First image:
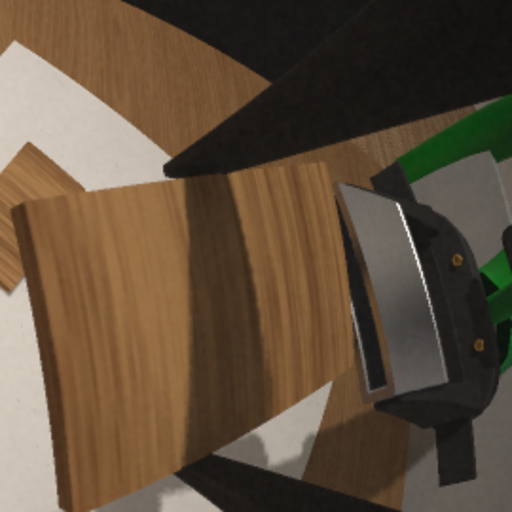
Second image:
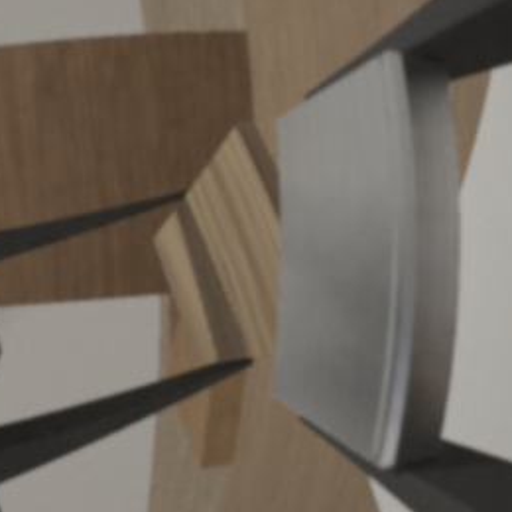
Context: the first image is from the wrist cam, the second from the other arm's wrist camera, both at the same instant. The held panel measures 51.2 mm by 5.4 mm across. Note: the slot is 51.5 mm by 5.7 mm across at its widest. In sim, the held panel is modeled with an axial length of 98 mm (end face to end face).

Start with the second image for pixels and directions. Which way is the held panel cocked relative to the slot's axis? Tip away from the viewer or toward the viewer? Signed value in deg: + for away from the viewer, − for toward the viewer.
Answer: 1
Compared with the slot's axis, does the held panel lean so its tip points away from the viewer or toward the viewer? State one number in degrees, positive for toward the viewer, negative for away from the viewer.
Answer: -1
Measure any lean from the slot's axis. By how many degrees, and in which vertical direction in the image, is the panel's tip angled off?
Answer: 14° up
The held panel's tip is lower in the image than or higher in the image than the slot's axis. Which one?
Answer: Higher
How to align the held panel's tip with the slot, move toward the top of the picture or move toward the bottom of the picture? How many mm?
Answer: 6.3 mm down
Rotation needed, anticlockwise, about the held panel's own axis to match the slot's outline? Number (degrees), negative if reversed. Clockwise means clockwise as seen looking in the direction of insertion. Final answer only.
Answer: 19
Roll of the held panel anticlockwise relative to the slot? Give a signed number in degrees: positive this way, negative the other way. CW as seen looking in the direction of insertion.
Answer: -19
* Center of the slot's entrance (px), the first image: [356, 289]
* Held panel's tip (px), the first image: [338, 264]
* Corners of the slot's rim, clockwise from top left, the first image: [320, 204], [333, 194], [385, 385], [369, 391]
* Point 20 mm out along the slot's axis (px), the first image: [318, 286]
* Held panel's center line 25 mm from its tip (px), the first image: [294, 282]
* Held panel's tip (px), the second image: [291, 227]
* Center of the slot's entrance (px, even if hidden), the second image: [304, 257]
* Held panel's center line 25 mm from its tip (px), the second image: [251, 254]
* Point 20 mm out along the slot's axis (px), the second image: [268, 256]
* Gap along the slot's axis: 6.3 mm
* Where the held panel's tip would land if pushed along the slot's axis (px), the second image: [304, 226]
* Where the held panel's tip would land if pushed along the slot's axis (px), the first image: [349, 266]
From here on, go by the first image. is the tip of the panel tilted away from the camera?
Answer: yes
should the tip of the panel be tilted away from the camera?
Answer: no
